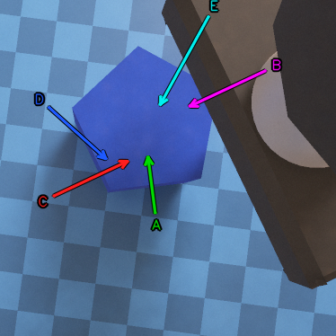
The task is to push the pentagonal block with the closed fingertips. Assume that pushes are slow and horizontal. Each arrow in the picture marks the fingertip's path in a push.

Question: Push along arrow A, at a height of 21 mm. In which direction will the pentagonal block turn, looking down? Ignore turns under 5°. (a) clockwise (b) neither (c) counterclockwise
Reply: b
